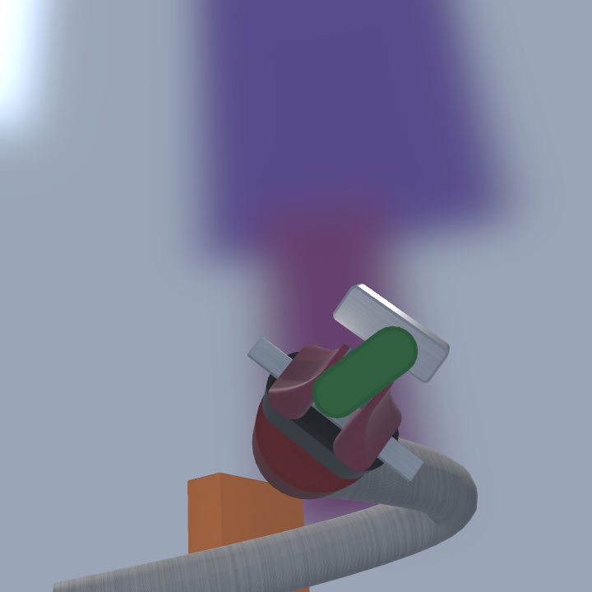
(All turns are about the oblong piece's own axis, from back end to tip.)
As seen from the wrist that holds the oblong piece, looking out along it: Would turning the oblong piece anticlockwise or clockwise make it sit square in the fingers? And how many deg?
16° clockwise
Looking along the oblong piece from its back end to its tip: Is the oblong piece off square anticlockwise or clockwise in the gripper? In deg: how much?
16° anticlockwise
